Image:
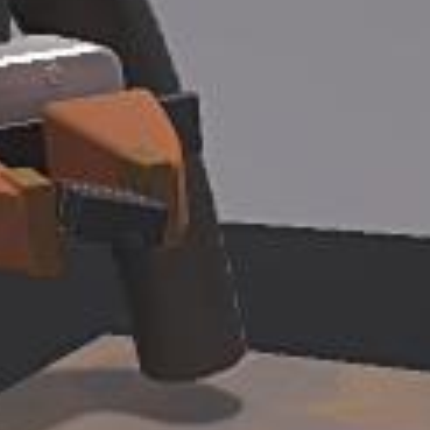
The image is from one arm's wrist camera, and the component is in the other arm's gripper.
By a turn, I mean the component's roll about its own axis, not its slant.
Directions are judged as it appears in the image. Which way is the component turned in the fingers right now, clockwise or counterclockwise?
Clockwise
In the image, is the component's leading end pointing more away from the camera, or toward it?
Toward
